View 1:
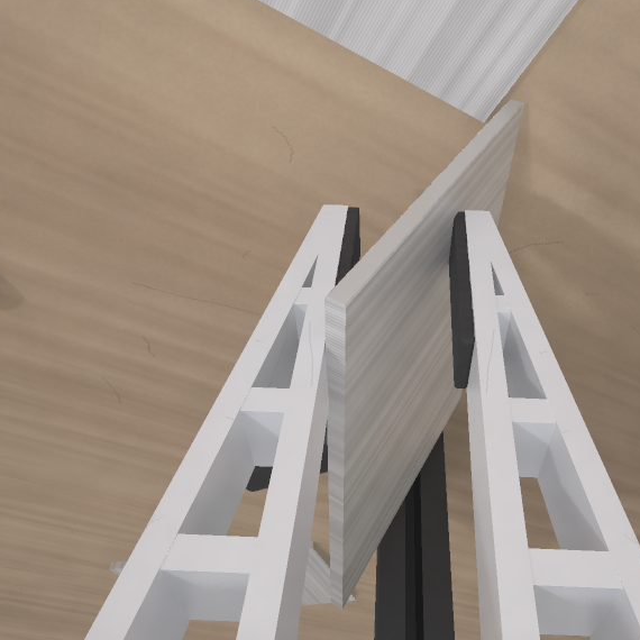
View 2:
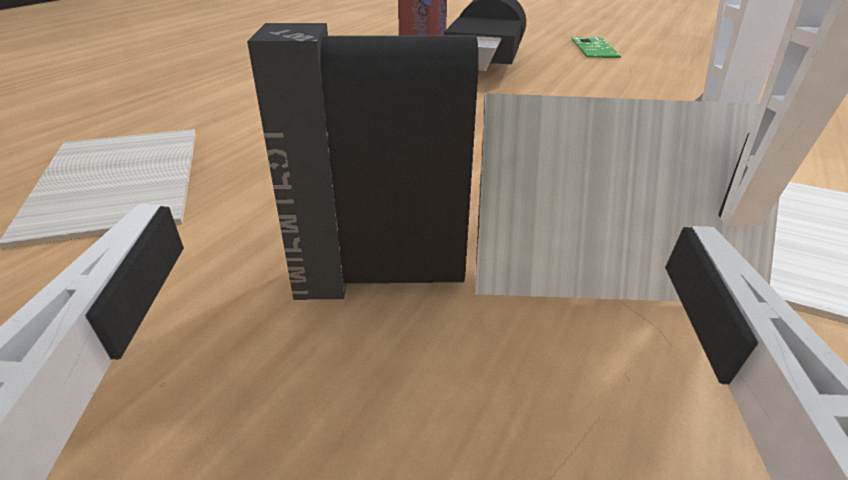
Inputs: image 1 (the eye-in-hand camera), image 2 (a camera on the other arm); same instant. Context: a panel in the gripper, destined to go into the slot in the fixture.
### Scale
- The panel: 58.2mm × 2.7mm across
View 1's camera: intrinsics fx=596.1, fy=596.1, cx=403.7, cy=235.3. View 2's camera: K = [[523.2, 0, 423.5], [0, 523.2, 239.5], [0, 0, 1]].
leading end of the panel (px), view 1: (404, 486)
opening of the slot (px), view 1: (413, 526)
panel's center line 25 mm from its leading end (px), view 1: (413, 425)
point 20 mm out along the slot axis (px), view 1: (417, 484)
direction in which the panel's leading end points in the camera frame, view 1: [-0.07, 0.77, 0.63]
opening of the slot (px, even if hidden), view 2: (468, 176)
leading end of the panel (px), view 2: (479, 195)
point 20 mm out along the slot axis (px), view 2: (538, 175)
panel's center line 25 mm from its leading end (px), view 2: (564, 198)
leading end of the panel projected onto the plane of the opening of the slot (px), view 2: (466, 195)
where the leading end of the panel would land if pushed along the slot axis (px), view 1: (404, 494)
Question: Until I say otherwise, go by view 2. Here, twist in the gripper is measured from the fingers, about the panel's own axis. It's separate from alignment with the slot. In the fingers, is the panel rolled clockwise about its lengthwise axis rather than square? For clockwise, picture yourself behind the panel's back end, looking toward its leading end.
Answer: yes
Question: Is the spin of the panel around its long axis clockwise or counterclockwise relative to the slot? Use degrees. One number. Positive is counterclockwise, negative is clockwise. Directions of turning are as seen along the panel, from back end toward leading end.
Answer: -28
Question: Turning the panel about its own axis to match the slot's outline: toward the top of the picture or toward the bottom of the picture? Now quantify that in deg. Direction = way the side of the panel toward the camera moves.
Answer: 28° down
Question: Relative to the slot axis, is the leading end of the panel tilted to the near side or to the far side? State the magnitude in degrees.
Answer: 1° to the far side
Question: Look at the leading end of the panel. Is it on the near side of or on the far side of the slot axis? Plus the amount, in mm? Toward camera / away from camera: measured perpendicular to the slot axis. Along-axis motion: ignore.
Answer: 5 mm to the far side
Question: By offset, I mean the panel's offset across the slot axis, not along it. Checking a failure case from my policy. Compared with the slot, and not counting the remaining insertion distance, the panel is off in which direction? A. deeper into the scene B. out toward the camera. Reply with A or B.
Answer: A
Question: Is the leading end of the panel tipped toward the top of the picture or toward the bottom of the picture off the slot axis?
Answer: up
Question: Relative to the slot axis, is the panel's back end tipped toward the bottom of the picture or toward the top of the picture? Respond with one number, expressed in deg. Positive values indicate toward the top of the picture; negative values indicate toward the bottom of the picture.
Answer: -3
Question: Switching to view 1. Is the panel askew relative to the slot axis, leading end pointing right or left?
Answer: left
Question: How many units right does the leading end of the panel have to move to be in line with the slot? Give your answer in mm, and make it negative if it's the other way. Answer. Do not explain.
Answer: 3
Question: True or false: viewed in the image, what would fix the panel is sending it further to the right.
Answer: True
